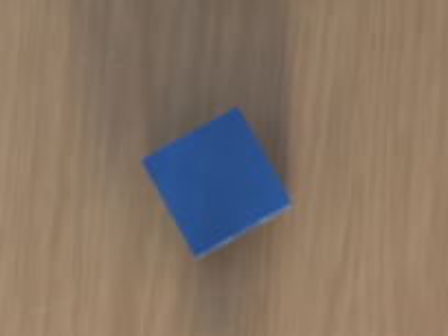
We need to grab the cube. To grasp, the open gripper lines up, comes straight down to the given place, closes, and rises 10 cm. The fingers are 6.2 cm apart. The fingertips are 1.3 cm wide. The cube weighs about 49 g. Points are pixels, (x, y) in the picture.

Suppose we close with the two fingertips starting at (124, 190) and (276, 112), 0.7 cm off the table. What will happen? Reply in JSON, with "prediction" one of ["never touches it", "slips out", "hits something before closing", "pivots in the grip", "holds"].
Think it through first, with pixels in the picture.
Way in: clear.
The fingers overlap it by 3.1 cm from their tips.
Width at the pads: 3.7 cm
Once gripped, the pads press on it head-on.
Weight: about 49 g
Center of mass: (217, 185), 1.6 cm horizontally from the middle of where it's gripped
The pads can hold that.
Answer: {"prediction": "holds"}
